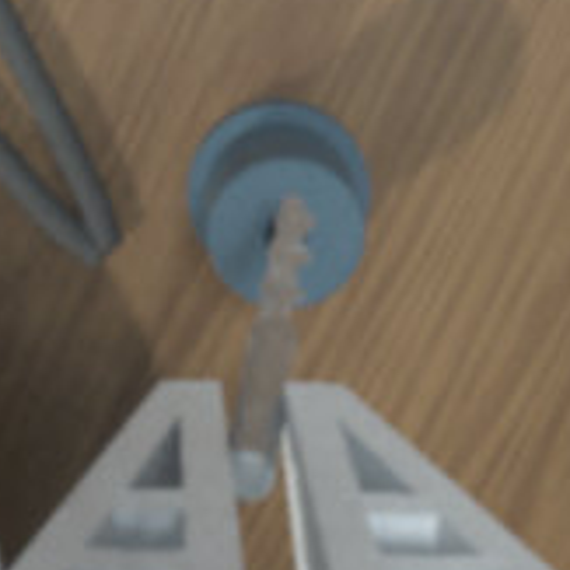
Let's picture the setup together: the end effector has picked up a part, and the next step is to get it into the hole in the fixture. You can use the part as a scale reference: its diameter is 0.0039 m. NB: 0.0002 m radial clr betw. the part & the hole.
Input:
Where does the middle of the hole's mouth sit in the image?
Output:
[287, 235]

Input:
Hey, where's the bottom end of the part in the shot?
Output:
[298, 211]

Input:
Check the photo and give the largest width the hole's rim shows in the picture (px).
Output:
41 px

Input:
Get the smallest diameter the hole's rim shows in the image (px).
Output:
39 px

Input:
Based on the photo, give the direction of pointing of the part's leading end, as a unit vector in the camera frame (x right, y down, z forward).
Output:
[0.11, -0.37, 0.92]

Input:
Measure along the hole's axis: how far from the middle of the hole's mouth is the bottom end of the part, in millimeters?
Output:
10 mm

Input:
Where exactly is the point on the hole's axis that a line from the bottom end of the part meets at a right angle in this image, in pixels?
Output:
[293, 264]

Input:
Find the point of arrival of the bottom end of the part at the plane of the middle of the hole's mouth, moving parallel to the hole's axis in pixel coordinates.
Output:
[292, 184]

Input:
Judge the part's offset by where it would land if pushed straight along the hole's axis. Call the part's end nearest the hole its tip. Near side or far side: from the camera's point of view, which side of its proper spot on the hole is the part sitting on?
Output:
Near side

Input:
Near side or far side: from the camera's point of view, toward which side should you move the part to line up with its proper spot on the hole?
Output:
Far side

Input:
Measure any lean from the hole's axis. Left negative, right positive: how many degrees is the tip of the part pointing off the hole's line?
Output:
8°

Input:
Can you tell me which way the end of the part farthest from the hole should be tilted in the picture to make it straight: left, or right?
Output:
Right

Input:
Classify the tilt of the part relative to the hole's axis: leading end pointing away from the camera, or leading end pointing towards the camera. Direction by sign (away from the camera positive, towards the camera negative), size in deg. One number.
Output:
-1
